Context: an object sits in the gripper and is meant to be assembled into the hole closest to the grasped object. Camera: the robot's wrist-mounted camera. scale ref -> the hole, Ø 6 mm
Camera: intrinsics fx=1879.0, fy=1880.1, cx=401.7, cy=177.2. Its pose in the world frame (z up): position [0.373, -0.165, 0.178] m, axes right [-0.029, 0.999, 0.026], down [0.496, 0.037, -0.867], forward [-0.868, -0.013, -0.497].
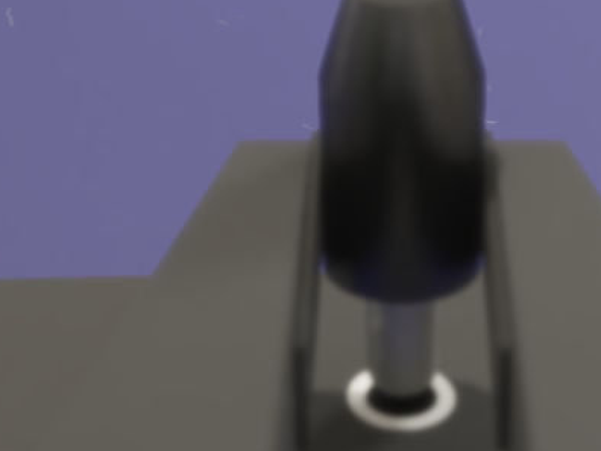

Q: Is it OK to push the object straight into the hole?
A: Yes. It's lined up and straight, so slide it straight in.

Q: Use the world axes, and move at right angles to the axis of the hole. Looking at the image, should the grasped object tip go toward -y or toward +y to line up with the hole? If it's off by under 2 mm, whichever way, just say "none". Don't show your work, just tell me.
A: none

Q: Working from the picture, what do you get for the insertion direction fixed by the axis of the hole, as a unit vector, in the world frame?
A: [0.00, 0.00, -1.00]

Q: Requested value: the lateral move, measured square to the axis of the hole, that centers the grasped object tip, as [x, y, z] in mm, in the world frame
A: [0.2, 0.0, 0.0]

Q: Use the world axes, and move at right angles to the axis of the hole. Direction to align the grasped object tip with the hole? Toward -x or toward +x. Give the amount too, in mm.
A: 0 mm
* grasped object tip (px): (402, 382)
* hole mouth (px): (401, 396)
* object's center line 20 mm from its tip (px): (402, 157)
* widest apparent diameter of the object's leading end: 48 px
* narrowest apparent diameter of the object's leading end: 27 px
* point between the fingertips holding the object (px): (402, 176)
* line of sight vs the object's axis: 56°
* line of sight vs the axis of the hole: 54°
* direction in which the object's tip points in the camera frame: [0.00, 0.88, 0.47]
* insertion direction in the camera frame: [-0.03, 0.87, 0.50]
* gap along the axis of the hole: 1 mm
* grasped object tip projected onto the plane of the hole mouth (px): (401, 395)
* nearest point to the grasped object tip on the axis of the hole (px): (401, 383)
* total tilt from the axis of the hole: 2°
